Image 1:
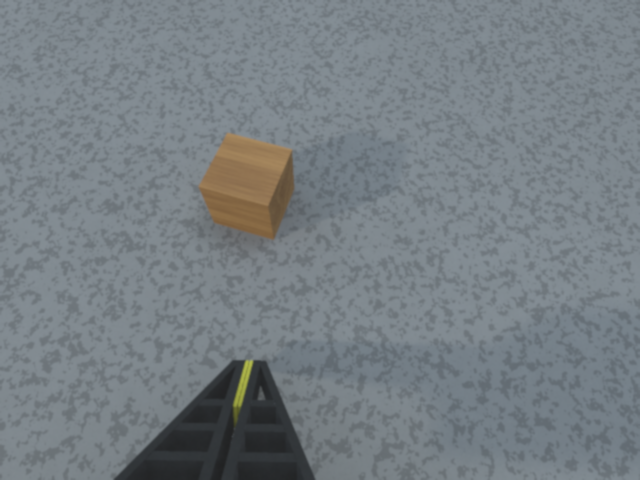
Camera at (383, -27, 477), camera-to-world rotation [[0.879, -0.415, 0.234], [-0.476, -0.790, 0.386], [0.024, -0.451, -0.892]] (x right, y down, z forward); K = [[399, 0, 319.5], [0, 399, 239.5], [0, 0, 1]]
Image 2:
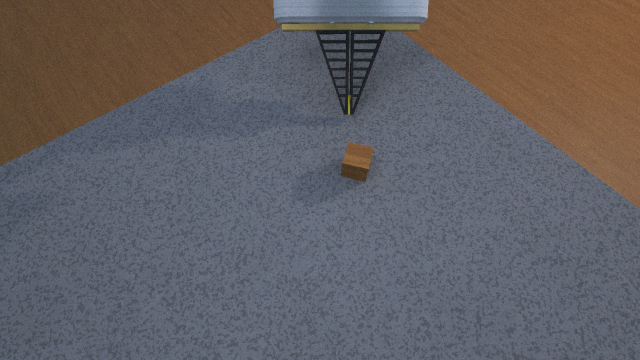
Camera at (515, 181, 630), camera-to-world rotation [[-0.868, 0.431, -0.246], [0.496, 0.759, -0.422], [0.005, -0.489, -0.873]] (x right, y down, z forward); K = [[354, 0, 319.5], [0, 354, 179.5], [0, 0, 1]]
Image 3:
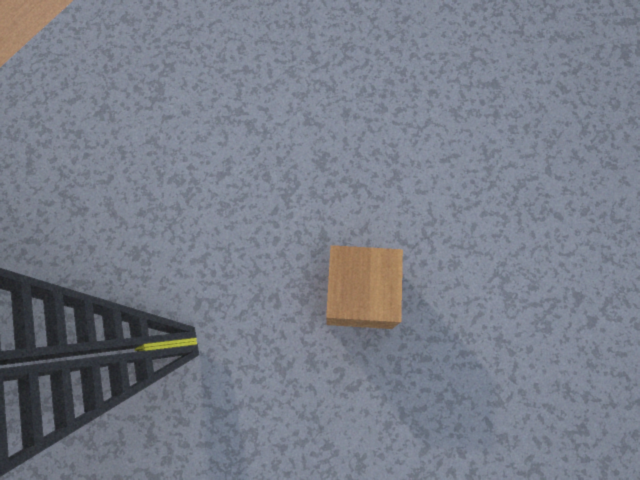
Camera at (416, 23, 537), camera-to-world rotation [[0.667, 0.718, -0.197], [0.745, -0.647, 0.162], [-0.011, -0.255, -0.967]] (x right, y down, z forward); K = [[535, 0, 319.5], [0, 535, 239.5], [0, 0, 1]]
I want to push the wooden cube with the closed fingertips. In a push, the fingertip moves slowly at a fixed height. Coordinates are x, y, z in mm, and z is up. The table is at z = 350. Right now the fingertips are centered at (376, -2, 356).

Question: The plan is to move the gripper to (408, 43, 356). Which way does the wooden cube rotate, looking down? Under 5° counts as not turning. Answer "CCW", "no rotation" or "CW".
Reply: CCW

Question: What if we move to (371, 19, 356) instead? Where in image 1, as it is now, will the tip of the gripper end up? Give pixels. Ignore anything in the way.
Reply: (206, 315)

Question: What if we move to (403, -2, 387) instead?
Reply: (337, 293)

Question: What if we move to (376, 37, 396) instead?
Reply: (159, 190)
